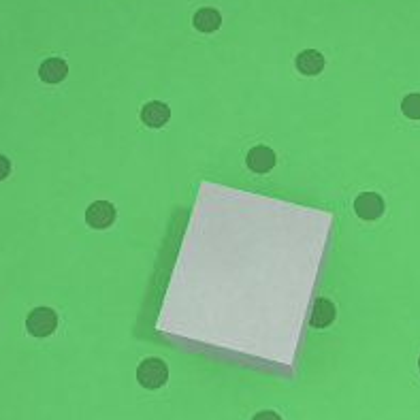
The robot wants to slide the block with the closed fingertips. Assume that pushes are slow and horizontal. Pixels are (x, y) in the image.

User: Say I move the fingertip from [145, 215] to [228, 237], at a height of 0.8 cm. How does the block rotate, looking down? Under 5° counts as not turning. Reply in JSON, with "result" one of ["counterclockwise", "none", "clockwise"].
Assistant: {"result": "clockwise"}

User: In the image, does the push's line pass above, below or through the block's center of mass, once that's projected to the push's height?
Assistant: Above it

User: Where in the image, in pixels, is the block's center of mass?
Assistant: [250, 284]

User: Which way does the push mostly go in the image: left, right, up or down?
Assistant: right
